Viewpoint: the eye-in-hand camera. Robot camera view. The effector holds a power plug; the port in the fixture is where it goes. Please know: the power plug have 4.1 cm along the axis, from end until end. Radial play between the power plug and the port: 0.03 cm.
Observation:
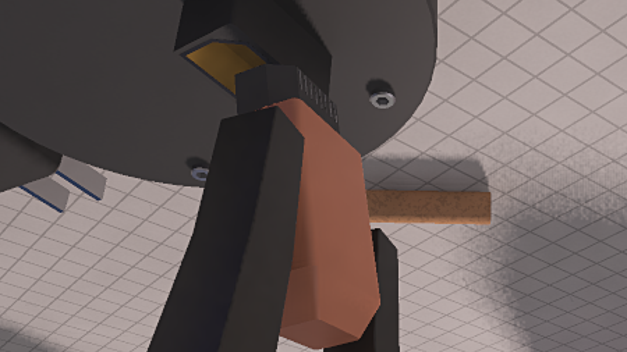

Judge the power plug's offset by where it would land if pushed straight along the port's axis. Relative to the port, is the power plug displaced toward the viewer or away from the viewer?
Toward the viewer

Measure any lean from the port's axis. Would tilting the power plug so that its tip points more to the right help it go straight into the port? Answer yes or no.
yes

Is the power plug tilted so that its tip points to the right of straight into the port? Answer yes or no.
no

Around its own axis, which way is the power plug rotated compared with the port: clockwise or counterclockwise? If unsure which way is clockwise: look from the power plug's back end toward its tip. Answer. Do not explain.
clockwise

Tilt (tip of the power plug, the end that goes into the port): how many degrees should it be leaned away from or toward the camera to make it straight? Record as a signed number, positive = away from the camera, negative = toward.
7°

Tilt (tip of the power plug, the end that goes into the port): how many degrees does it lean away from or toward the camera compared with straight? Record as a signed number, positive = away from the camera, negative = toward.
-7°

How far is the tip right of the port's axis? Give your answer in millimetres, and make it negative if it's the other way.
6.4

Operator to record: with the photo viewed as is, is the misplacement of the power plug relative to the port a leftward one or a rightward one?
Rightward
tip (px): (291, 93)
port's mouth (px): (253, 81)
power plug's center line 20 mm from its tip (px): (303, 205)
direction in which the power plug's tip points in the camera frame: [-0.14, -0.91, 0.39]
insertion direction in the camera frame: [0.02, -0.85, 0.53]
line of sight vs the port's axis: 51°
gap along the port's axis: 3.2 mm
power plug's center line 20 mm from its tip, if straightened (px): (280, 197)
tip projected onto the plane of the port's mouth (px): (293, 78)
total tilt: 12°
